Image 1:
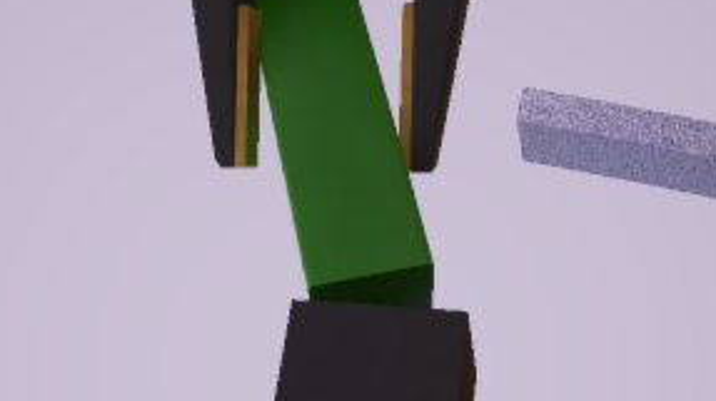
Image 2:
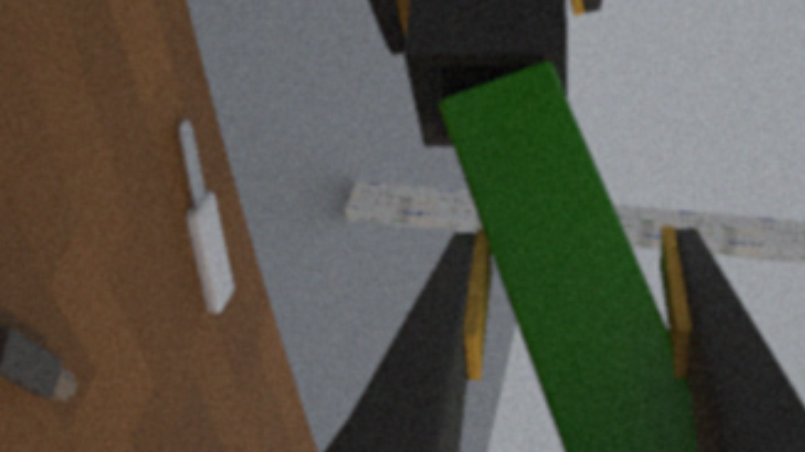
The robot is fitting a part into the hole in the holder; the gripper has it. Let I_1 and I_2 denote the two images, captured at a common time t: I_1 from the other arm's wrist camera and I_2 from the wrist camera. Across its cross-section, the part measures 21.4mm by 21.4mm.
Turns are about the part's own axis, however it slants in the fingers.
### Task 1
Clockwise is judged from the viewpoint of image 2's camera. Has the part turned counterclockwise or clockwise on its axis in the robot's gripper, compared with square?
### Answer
Counterclockwise
